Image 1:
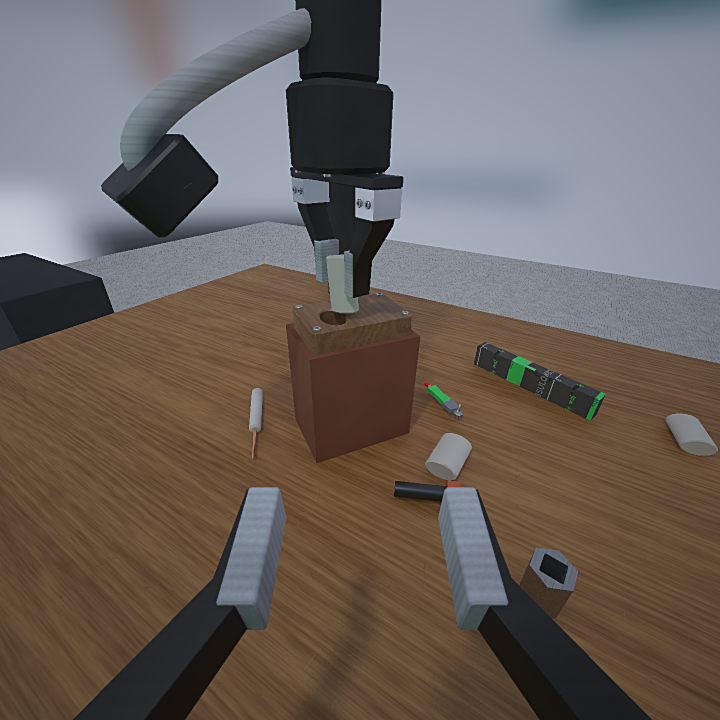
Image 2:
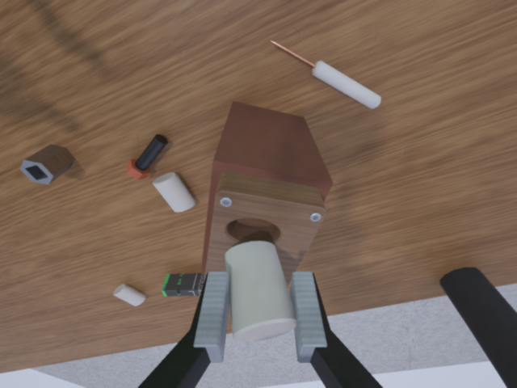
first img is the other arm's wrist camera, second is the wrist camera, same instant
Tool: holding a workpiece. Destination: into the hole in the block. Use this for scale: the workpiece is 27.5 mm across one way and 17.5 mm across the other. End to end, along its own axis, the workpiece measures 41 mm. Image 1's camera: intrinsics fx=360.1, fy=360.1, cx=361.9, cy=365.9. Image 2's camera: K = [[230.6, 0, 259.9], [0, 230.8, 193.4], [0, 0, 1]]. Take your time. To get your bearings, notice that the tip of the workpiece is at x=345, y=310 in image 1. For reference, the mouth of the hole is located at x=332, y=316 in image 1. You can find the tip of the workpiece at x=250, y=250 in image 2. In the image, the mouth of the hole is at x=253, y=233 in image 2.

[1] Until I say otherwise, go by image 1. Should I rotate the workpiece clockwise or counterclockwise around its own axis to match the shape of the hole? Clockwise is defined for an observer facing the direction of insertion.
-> clockwise
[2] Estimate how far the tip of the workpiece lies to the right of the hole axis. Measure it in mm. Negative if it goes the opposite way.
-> 10
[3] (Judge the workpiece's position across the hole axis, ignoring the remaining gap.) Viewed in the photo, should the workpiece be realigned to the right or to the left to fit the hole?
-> Left
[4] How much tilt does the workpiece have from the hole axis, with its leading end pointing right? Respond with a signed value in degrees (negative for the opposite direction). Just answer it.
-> 5
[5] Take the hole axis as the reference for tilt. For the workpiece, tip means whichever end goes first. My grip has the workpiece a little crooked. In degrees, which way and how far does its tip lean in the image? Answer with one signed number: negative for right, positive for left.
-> -5°
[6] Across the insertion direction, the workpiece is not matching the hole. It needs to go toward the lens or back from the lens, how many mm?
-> Toward the lens, 4 mm.
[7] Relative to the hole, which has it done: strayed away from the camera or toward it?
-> away
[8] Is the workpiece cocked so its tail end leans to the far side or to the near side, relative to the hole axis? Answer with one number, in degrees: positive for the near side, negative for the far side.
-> -11
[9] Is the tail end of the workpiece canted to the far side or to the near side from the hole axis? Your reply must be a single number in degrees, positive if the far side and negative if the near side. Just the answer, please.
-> 11
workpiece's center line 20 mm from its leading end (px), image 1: x=342, y=284
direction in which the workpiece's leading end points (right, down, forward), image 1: [0.07, 0.93, 0.37]
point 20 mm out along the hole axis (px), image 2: x=252, y=265
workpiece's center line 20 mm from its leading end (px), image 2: x=257, y=284
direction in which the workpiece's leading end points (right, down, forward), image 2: [-0.20, -0.62, 0.76]
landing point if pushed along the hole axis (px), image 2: x=250, y=245
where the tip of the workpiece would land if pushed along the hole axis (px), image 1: x=345, y=314
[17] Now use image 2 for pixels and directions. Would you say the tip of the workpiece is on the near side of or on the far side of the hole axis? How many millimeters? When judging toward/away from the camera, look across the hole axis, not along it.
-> far side, 10 mm
